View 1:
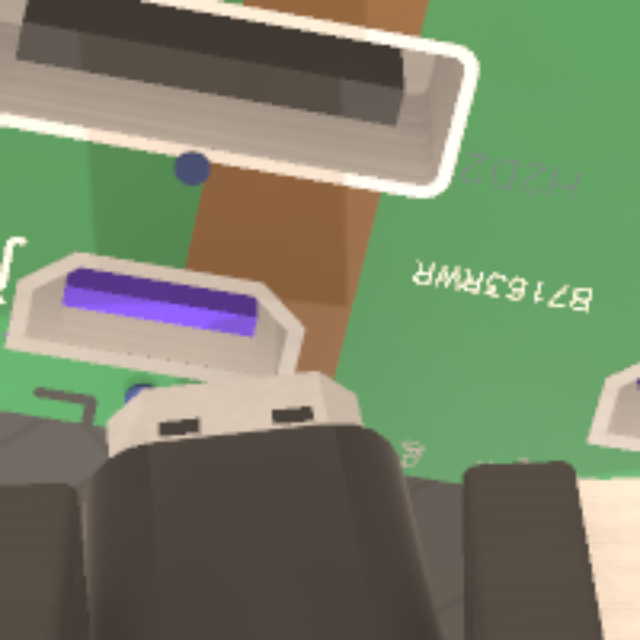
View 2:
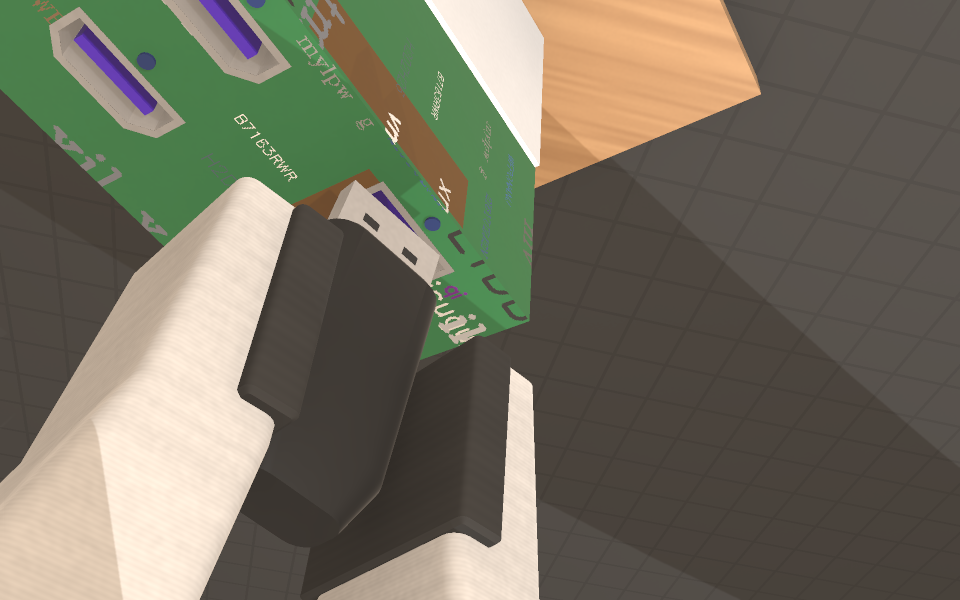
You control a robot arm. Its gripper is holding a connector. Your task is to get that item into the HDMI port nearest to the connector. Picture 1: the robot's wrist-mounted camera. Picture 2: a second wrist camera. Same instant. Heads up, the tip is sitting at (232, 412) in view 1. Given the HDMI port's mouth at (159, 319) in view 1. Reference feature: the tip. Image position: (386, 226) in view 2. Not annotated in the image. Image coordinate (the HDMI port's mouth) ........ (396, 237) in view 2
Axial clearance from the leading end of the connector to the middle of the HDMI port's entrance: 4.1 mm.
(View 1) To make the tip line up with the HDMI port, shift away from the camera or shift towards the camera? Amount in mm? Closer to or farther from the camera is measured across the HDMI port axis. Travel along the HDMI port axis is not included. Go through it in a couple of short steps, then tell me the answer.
View 1: tip at (232, 412), HDMI port at (159, 319)
View 2: tip at (386, 226), HDMI port at (396, 237)
Let g be the gap along the axis, d the offset away from view 1's camera, and s the offset to the right in view 1
s ≈ 4.5 mm
In view 1 it looks 4.7 mm out along the axis: 0.57 g + 0.82 d - 0.02 s = 4.7
In view 2 it looks -1.1 mm out along the axis: 0.67 g - 0.56 d - 0.49 s = -1.1
Solving: g = 4.1 mm, d = 3.0 mm
Answer: 3.0 mm towards
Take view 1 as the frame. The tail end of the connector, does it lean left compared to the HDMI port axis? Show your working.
Tip at (232, 412)
10 mm back along its center line: (246, 521)
If it were straight, that would be at (226, 530)
The difference has a component of 19.1 px right
At about 19.17 px/mm, that's 19.1 / 19.17 = 1.0 mm
Its tail end leans asin(1.0 / 10) = 6° that way, so its tip points left
Answer: No
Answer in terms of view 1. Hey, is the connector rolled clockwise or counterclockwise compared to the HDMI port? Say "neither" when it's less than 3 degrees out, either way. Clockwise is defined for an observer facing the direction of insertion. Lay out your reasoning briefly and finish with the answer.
Across its tip, its midline runs from (107, 425) to (355, 399)
Matched to the HDMI port, that would run from (109, 399) to (353, 424)
So it's rolled about 14° counterclockwise
Answer: Counterclockwise
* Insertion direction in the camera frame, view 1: [-0.03, -0.36, 0.93]
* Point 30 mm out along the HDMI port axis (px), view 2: (361, 423)
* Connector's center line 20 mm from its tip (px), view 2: (342, 340)
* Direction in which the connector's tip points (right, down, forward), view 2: [0.16, -0.66, 0.73]
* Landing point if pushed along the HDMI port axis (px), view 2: (391, 204)
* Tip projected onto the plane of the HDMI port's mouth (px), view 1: (234, 368)
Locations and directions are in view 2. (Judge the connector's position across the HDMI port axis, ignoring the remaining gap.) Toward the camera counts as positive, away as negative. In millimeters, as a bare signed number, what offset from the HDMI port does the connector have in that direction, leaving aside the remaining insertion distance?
5.2
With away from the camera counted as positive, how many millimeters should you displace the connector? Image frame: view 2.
5.2 mm
